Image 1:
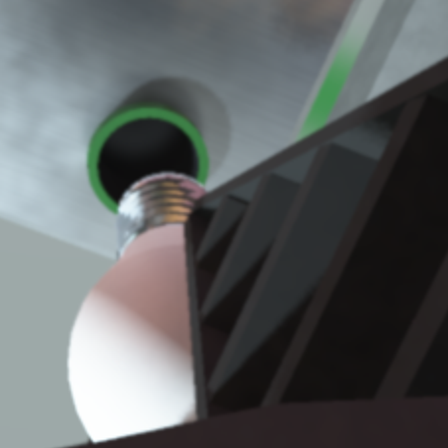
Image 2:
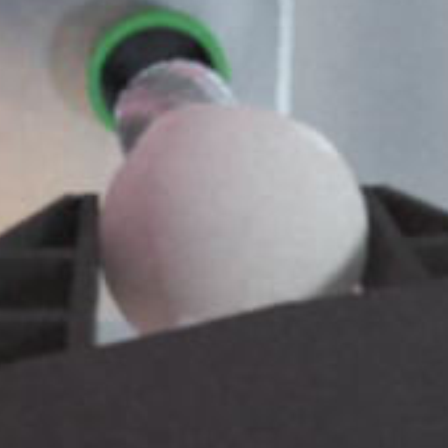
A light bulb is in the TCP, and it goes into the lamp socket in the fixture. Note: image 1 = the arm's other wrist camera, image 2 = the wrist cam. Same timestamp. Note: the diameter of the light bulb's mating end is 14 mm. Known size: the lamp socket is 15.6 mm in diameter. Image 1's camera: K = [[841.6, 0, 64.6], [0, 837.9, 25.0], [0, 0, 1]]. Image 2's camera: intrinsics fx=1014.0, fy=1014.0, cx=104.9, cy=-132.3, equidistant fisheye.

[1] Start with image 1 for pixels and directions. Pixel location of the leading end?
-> (167, 218)
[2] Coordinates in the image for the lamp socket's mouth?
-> (148, 166)
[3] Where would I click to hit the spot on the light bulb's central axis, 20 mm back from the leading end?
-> (179, 307)
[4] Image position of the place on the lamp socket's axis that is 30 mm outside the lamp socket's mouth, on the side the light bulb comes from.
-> (171, 256)
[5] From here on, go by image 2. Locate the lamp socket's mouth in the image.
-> (158, 82)
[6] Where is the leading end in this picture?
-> (173, 116)
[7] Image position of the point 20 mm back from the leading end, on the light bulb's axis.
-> (210, 193)
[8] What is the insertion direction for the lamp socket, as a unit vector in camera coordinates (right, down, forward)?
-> [-0.01, -0.14, 0.99]
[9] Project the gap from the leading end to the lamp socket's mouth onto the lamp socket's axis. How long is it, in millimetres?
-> 15.9 mm
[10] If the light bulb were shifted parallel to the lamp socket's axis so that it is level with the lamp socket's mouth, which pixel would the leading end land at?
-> (164, 70)
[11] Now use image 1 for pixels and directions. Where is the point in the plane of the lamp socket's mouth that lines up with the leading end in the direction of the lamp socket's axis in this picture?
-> (155, 174)
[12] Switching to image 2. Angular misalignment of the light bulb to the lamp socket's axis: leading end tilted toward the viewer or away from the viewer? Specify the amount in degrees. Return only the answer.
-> Toward, 1 degree
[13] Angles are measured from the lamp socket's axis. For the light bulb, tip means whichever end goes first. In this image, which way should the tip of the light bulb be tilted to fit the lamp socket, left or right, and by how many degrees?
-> Right, 6 degrees
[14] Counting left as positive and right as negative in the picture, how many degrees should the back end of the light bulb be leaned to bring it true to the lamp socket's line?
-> 6°
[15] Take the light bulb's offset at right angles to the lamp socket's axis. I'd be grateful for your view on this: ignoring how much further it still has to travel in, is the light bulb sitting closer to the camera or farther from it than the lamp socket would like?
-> closer
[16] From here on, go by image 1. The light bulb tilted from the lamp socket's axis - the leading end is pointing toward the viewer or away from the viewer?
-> Toward
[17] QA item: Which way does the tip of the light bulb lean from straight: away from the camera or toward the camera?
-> The tip leans 5° toward the camera.
